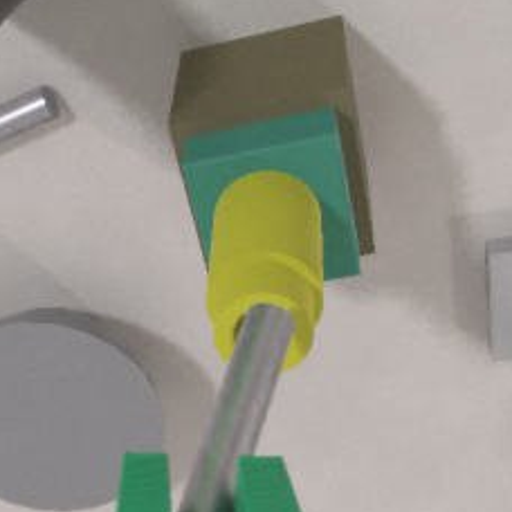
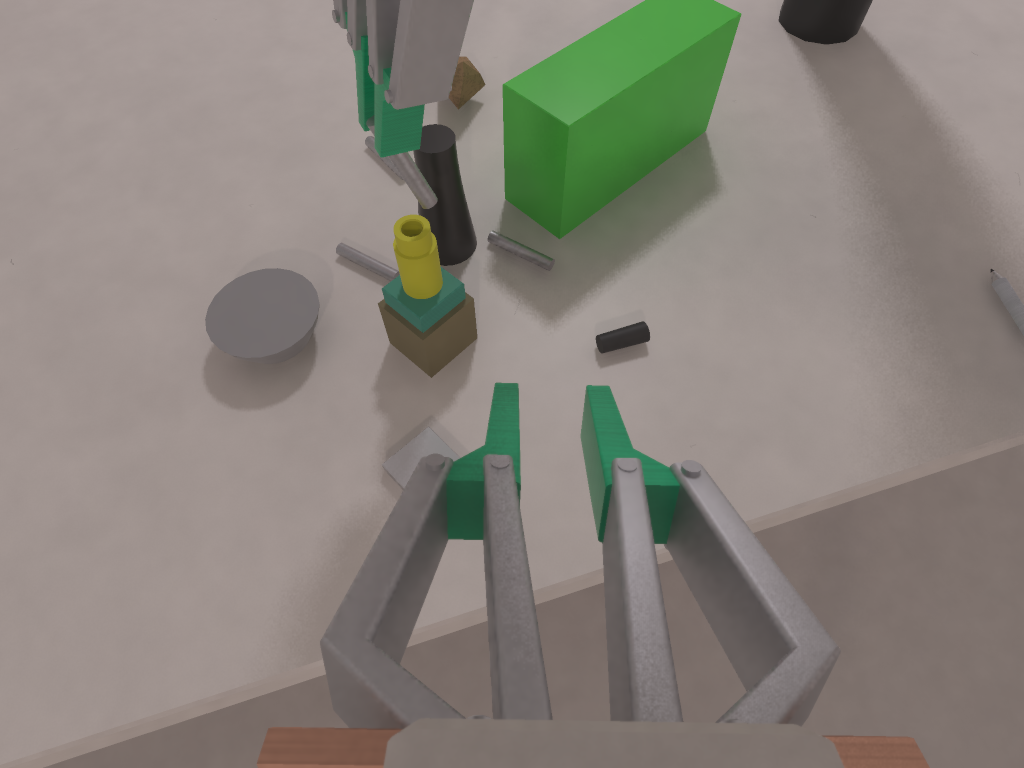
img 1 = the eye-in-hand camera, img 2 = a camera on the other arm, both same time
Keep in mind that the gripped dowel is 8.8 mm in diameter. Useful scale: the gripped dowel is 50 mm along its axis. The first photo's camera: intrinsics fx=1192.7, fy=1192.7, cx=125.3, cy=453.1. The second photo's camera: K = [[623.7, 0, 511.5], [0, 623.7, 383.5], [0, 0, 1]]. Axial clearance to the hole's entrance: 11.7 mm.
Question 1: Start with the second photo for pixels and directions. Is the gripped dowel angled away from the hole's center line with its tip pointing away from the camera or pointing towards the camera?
Towards
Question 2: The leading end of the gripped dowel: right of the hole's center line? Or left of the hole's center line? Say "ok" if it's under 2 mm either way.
Right
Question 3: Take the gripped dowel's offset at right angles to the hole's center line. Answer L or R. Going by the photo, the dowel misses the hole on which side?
R
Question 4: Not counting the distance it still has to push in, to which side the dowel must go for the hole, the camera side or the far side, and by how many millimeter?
To the camera side, 3 mm.
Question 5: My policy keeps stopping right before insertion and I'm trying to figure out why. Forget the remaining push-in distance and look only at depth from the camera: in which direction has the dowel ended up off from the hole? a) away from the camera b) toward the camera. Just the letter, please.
a
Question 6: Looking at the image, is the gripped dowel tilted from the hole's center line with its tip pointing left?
No
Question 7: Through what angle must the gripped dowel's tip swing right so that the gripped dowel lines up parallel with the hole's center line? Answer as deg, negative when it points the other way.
-21
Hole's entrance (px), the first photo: (263, 335)
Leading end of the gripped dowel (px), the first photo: (270, 319)
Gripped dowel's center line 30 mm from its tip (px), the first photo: (223, 461)
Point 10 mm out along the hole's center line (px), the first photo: (262, 367)
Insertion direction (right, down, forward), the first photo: [0.11, -0.65, 0.76]
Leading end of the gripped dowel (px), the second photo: (429, 202)
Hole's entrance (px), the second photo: (411, 227)
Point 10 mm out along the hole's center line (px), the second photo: (408, 213)
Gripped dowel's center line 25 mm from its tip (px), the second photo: (404, 163)
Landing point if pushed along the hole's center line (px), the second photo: (432, 219)
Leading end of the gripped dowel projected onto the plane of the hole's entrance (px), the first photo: (271, 283)
